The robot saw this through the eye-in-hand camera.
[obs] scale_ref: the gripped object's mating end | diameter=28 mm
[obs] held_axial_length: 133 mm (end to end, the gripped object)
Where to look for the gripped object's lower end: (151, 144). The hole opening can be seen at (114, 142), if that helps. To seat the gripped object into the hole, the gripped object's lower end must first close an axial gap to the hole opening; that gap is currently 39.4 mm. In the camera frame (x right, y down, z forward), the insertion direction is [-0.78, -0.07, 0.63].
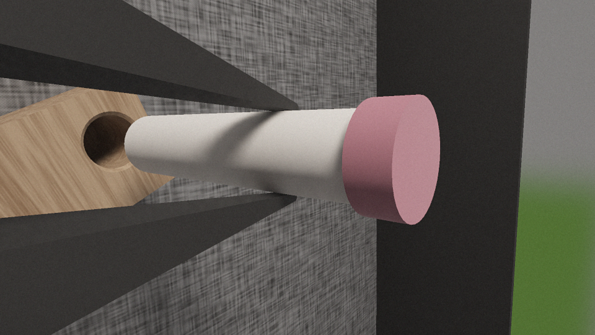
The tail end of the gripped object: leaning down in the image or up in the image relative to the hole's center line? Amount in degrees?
0°
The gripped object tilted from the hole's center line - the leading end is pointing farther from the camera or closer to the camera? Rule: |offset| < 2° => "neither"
neither
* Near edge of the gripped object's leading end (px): (126, 143)
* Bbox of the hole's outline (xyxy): [85, 114, 140, 168]
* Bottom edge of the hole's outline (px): (113, 168)
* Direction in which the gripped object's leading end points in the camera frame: [-0.78, -0.07, 0.62]
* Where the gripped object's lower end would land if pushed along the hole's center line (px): (115, 142)
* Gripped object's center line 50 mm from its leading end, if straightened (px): (215, 148)
